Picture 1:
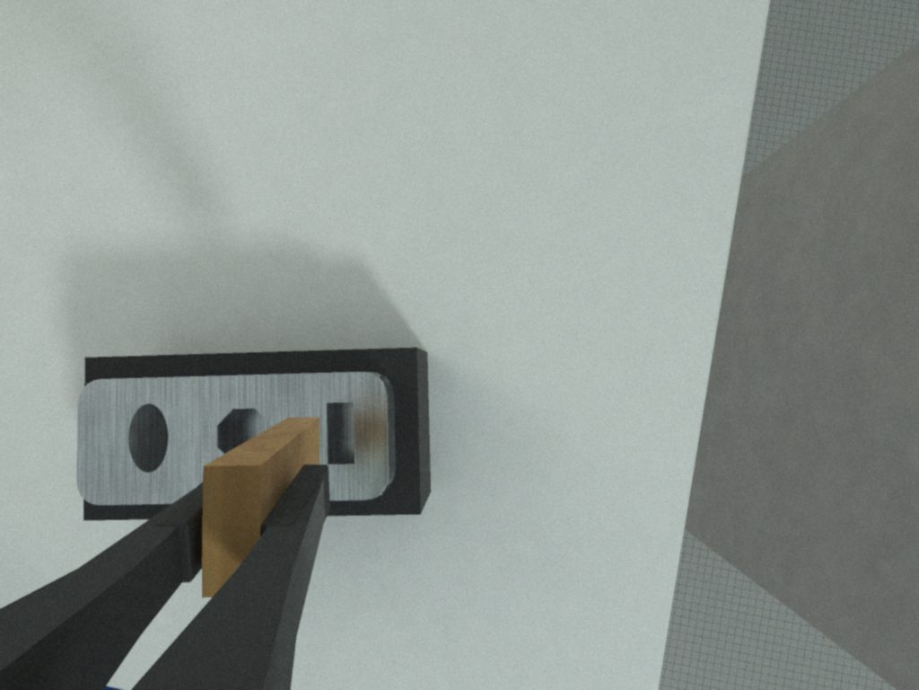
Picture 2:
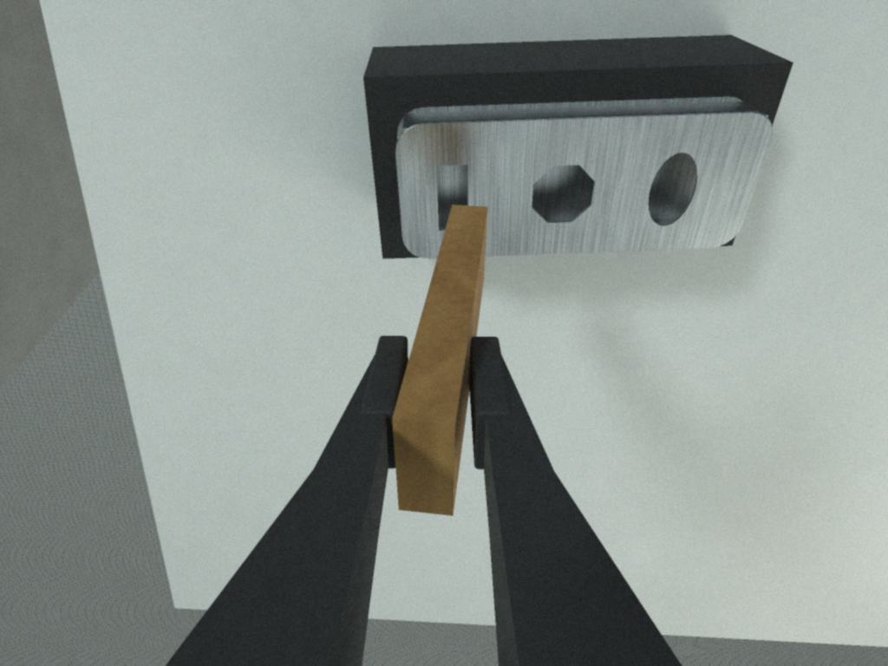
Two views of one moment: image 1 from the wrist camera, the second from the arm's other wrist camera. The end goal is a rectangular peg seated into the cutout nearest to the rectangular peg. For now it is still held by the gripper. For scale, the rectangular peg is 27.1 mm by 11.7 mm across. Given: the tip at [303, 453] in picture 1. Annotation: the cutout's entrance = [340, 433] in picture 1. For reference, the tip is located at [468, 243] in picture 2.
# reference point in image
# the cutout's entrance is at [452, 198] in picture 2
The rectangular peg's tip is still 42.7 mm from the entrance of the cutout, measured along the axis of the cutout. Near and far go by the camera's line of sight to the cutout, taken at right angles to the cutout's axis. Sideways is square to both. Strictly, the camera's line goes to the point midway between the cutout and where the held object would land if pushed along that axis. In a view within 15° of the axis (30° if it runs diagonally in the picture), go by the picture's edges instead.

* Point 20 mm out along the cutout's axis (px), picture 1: [328, 438]
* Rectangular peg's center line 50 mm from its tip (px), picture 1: [277, 481]
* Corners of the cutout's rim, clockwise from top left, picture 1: [326, 402], [353, 402], [354, 464], [327, 464]
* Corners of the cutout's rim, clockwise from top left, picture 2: [436, 166], [468, 164], [468, 229], [438, 230]
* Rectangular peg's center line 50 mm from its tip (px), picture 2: [452, 328]
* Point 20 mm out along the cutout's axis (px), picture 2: [455, 221]
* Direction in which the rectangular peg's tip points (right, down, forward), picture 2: [0.12, -0.58, 0.80]
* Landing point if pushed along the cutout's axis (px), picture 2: [461, 191]
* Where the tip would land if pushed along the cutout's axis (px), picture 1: [332, 440]
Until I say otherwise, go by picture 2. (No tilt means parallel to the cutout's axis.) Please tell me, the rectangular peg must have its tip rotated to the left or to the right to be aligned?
To the left.
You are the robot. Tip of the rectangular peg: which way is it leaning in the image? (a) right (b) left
a
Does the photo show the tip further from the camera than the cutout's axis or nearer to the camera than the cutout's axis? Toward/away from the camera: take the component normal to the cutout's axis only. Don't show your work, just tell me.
Nearer
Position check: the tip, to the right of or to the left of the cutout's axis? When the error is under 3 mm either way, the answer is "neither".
Right
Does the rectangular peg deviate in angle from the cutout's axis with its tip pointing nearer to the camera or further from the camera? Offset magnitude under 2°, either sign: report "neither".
Further
